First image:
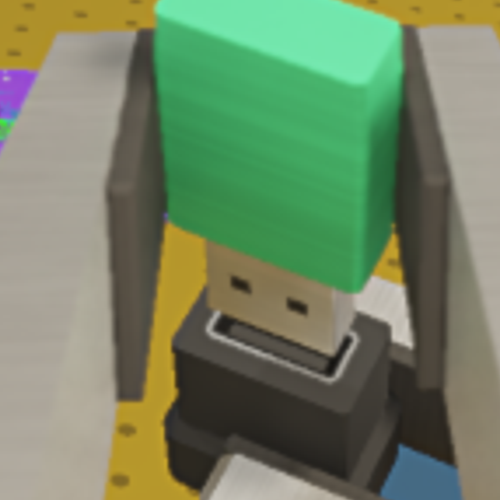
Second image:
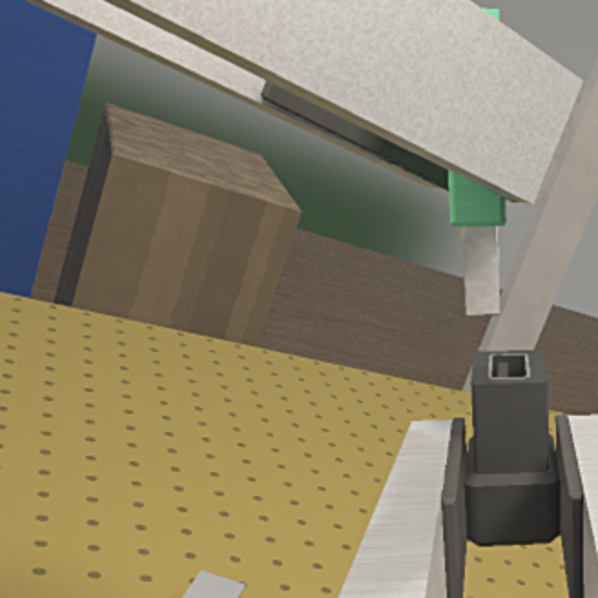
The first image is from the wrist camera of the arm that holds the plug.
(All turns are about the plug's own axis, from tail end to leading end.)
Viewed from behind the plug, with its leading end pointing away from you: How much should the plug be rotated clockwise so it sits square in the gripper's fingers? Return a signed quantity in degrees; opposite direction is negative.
-27

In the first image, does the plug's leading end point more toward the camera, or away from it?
Away

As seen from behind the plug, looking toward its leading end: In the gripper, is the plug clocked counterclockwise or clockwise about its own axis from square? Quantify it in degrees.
Clockwise, 27°

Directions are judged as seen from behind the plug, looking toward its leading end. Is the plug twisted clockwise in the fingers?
Yes
